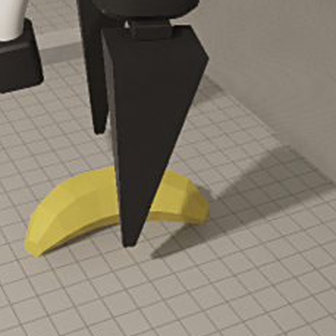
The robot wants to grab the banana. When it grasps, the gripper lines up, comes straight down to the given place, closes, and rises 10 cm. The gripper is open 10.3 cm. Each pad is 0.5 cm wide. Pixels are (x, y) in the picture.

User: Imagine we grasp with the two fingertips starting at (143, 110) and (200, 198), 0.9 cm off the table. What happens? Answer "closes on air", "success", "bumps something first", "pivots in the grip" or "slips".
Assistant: bumps something first
